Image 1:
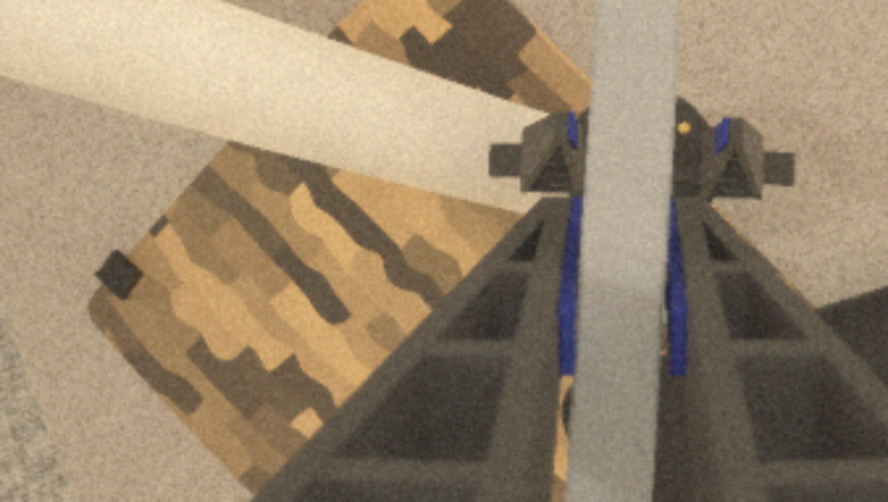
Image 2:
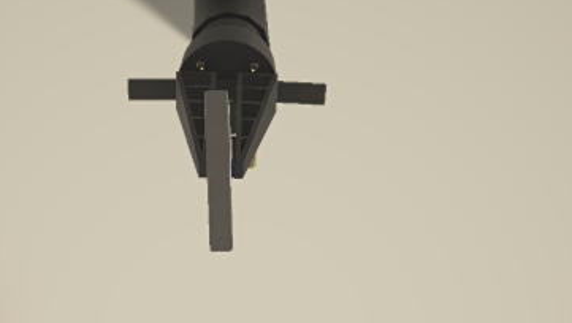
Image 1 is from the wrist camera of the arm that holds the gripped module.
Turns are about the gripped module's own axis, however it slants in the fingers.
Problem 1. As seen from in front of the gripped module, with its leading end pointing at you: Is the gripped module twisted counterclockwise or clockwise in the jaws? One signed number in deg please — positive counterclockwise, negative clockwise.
4
